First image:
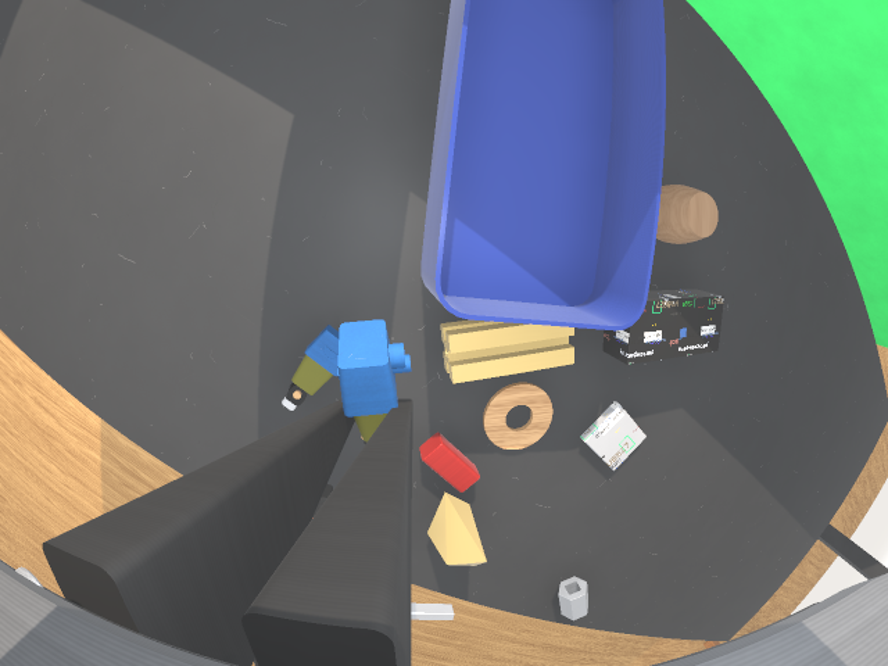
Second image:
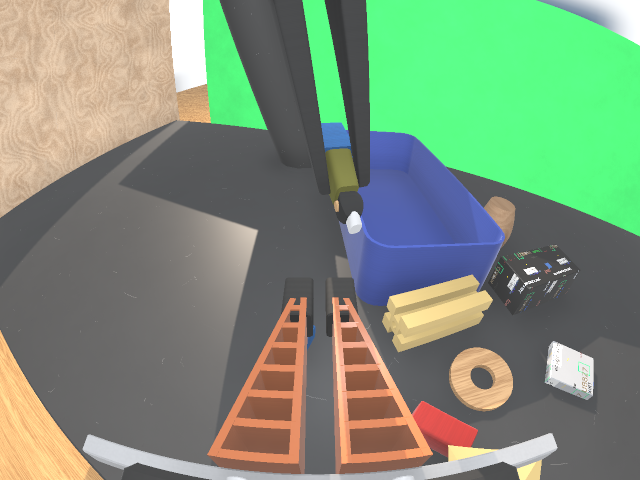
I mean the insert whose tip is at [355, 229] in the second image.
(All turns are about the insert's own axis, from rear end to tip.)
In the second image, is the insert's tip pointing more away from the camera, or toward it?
toward
